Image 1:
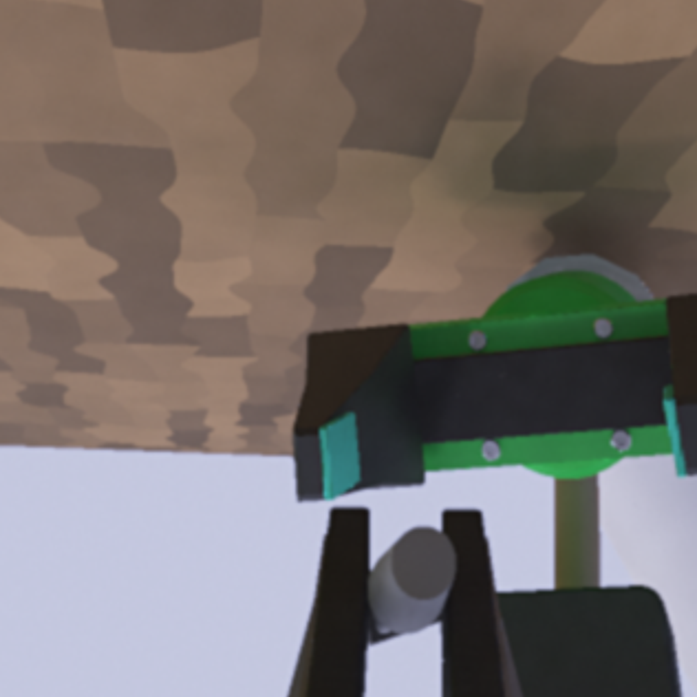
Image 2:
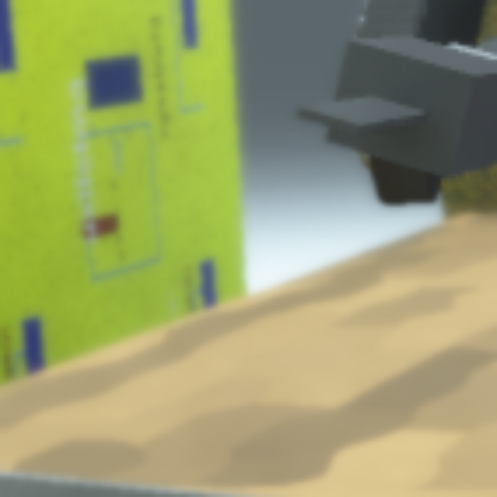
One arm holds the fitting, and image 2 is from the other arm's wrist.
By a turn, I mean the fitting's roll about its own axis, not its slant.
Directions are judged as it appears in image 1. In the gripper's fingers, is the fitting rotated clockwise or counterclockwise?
Counterclockwise
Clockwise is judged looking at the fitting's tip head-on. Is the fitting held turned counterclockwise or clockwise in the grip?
Clockwise
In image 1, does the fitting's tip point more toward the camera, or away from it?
Away
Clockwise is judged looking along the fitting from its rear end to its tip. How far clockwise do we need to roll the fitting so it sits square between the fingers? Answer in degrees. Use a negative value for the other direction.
16.6
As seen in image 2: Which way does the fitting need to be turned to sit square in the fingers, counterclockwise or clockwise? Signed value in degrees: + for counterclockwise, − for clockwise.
16.6
